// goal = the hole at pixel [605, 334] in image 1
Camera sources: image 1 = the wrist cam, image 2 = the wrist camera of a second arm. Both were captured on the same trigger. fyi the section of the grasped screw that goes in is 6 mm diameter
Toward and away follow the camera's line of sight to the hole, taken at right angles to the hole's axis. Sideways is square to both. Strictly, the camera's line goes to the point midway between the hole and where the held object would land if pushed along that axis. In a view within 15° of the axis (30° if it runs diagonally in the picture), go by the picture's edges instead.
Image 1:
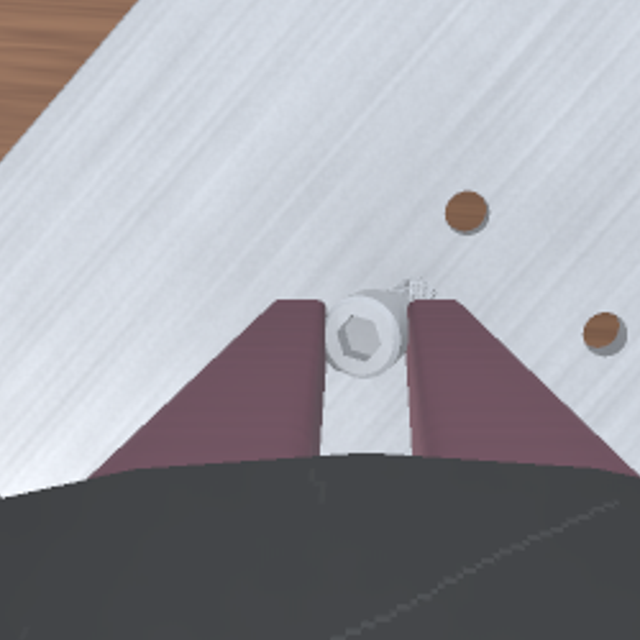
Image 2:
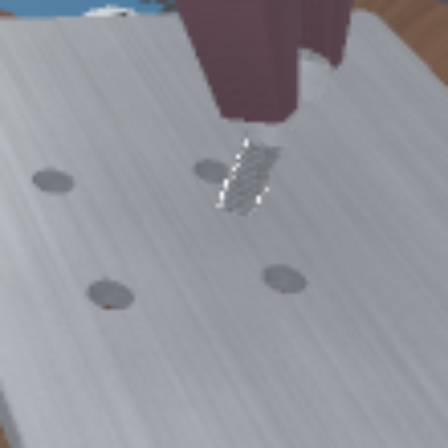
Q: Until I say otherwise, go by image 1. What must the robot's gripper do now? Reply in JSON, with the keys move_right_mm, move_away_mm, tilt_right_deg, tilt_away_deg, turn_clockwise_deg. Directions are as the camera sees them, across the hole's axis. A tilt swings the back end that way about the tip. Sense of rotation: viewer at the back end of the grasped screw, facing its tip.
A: {"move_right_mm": 20.2, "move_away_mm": 18.1, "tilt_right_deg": 14, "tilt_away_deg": 10, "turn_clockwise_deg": 0}
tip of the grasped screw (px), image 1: (417, 297)
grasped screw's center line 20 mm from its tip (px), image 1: (371, 329)
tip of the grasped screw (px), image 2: (235, 210)
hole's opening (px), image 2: (110, 294)
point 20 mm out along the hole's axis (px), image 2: (139, 171)
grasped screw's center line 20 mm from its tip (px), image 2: (289, 81)
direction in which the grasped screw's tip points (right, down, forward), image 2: [-0.29, 0.84, 0.45]
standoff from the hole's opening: 2.0 mm
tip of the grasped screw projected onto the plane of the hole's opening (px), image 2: (231, 222)
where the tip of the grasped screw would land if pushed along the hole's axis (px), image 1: (416, 294)
